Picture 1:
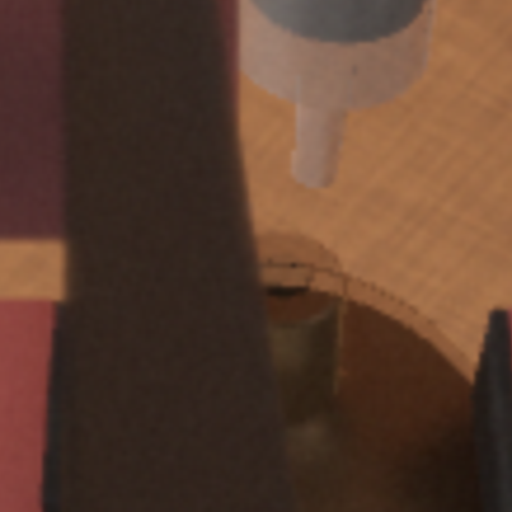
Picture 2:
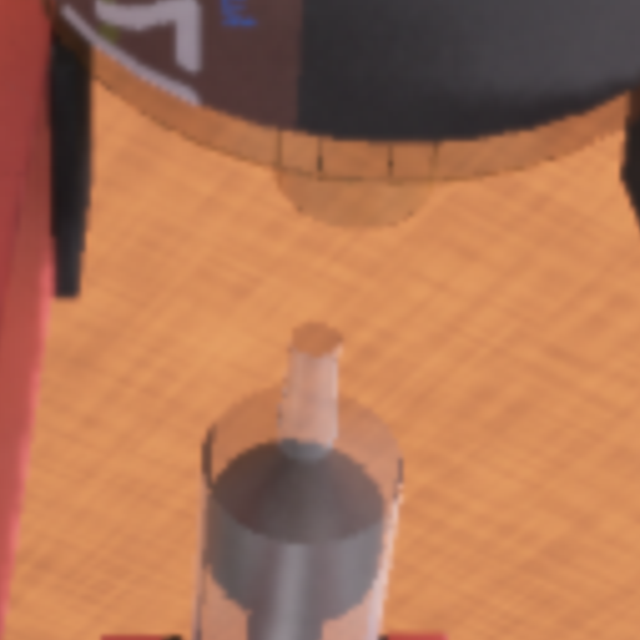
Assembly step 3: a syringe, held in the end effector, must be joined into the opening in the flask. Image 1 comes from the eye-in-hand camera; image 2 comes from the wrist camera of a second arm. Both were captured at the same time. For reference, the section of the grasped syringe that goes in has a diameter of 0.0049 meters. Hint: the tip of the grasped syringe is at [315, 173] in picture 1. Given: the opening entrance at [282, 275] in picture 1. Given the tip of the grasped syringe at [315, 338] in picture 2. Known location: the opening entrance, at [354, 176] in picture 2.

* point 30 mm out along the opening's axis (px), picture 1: [295, 21]
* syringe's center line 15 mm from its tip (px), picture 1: [328, 42]
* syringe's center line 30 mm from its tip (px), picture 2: [290, 569]
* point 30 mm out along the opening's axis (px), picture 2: [333, 428]
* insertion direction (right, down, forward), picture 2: [0.01, -0.76, -0.65]
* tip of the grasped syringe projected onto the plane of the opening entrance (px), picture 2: [324, 202]
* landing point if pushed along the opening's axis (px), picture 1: [308, 298]
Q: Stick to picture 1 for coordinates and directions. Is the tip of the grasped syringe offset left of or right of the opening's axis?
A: right
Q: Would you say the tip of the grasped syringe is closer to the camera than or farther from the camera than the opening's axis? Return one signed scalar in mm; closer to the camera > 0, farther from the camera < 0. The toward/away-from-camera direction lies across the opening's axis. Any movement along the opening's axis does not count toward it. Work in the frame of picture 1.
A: 2.6
